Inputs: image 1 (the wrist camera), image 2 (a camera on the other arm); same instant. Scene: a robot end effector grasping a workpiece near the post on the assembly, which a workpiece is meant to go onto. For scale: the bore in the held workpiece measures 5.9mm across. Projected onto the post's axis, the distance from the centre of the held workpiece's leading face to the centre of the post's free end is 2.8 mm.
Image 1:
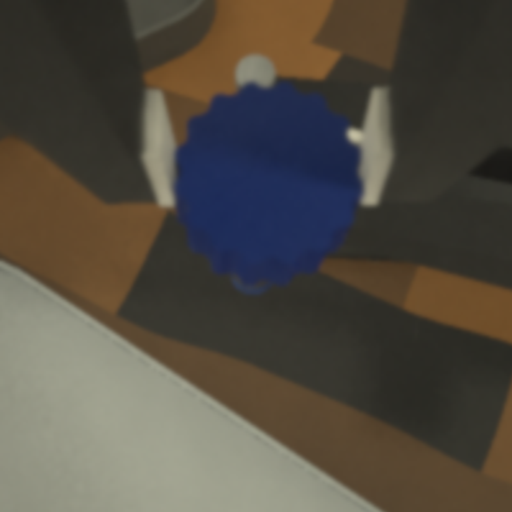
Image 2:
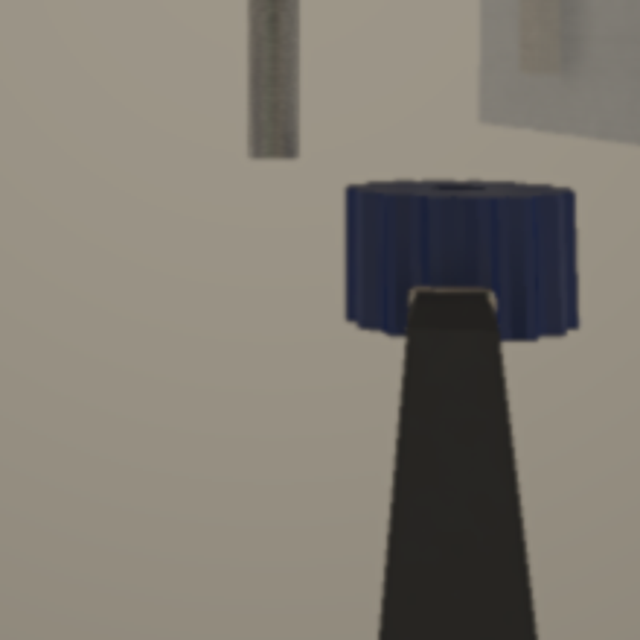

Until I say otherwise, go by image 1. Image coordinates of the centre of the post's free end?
(255, 72)
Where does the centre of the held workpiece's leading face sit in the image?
(263, 200)
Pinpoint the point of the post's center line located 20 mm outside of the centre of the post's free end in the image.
(256, 9)
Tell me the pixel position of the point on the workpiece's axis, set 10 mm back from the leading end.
(268, 178)
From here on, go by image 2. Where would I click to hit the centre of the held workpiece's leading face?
(458, 187)
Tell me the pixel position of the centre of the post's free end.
(273, 157)
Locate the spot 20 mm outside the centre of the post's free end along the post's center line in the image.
(273, 349)
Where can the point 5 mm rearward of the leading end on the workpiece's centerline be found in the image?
(459, 237)
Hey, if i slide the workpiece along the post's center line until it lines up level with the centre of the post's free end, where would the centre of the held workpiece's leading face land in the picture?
(457, 160)
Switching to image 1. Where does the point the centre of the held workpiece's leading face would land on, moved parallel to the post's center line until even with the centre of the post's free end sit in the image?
(263, 206)
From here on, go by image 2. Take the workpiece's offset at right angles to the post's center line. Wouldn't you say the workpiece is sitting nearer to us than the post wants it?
Yes
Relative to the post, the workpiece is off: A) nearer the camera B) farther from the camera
A
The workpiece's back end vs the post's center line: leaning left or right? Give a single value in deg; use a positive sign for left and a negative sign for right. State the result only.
0
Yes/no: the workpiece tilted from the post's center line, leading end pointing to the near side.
No
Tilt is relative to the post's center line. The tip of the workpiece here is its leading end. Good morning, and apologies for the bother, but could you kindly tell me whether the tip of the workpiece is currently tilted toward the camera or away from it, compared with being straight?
Away
